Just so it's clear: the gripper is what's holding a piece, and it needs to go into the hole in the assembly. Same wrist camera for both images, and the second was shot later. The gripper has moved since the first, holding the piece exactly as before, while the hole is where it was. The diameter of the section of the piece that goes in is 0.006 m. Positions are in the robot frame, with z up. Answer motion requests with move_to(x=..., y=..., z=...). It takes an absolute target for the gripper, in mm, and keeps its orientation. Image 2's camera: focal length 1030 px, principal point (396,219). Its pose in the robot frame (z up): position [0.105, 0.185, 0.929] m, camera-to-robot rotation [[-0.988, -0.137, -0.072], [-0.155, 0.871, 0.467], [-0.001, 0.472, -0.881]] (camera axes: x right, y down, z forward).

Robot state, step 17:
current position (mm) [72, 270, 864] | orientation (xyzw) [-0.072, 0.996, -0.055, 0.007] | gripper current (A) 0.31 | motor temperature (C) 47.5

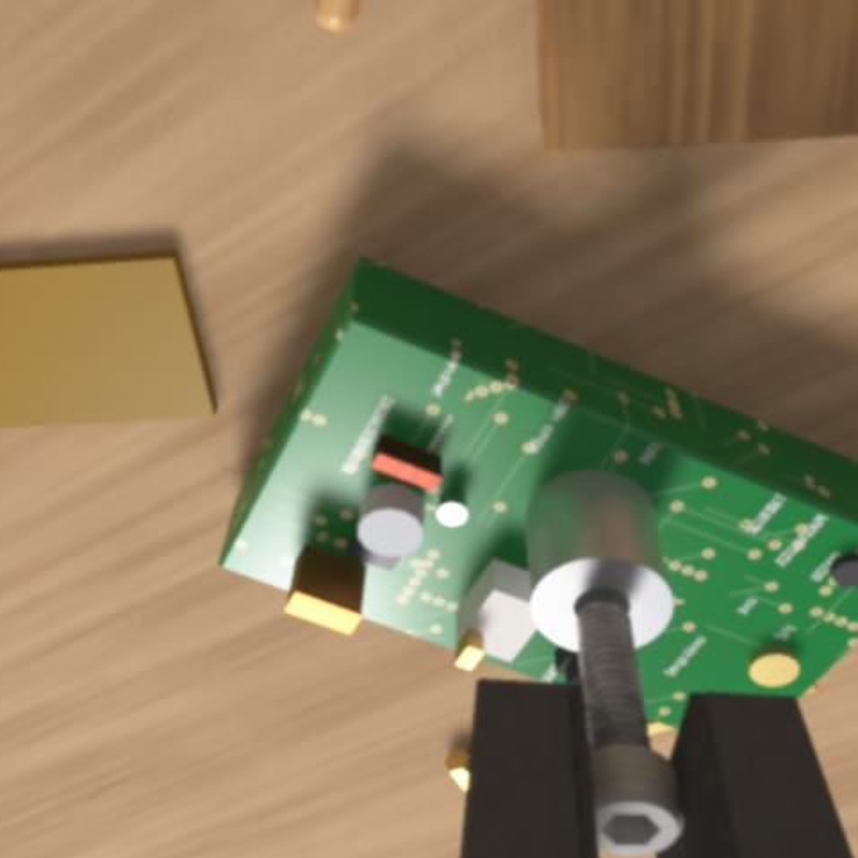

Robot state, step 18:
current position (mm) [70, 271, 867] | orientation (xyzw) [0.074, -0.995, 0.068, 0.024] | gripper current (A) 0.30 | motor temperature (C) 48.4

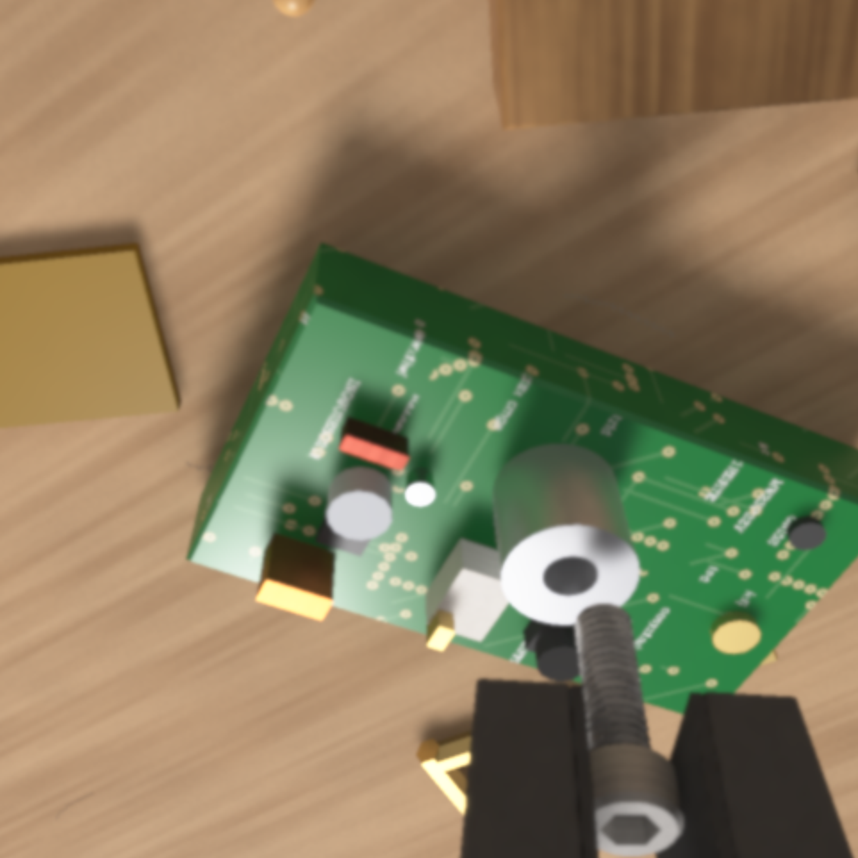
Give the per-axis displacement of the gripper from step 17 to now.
[-2, 1, 3]
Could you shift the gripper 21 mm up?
move_to(x=70, y=271, z=888)
